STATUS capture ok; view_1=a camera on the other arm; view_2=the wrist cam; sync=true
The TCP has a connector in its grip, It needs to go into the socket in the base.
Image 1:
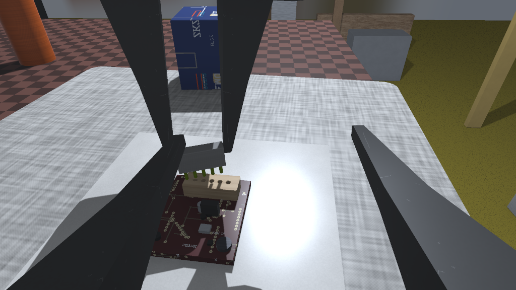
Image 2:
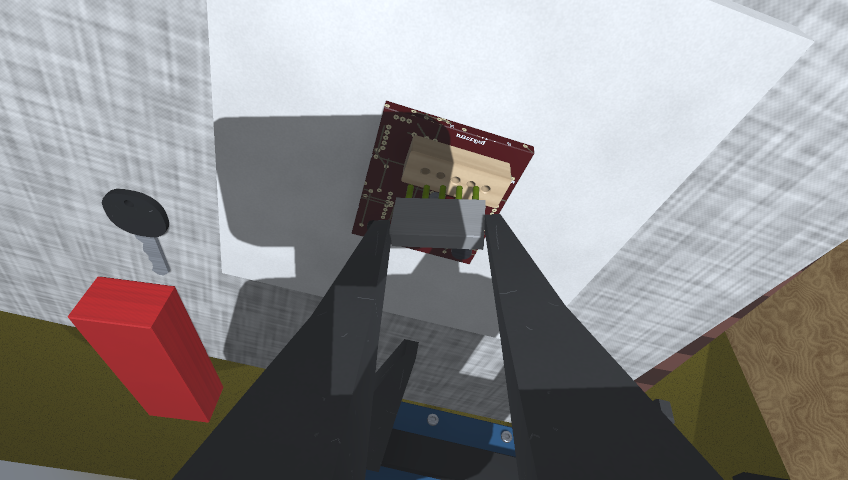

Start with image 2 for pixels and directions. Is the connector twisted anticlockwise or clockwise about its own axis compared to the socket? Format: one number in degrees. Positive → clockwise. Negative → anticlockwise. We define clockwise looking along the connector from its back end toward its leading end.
-21
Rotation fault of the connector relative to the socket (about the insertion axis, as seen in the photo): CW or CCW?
CCW
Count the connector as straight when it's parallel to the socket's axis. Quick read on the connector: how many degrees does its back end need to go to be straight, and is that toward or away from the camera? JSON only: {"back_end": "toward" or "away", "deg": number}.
{"back_end": "toward", "deg": 6}
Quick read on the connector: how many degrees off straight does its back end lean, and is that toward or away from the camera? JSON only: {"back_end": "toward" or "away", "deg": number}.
{"back_end": "away", "deg": 6}
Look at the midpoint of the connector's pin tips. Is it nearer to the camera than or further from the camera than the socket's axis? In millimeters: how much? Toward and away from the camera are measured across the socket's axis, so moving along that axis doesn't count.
nearer, 0.6 mm
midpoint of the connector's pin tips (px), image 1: [204, 175]
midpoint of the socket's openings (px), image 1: [211, 180]
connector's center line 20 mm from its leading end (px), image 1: [199, 150]
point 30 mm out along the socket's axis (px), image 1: [206, 139]
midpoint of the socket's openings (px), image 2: [455, 180]
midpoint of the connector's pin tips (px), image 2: [443, 187]
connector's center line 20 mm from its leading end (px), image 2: [436, 237]
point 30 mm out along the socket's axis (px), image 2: [452, 250]
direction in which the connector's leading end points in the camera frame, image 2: [0.11, -0.78, 0.61]
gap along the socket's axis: 4.4 mm
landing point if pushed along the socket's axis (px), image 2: [443, 178]
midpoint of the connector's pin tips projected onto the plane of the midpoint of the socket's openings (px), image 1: [205, 180]
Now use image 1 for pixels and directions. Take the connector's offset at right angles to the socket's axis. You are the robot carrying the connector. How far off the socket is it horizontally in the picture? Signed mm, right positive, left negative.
-3.8 mm
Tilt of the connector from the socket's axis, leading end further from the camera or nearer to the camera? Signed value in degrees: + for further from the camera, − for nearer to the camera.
6
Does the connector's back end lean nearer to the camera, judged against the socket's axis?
yes
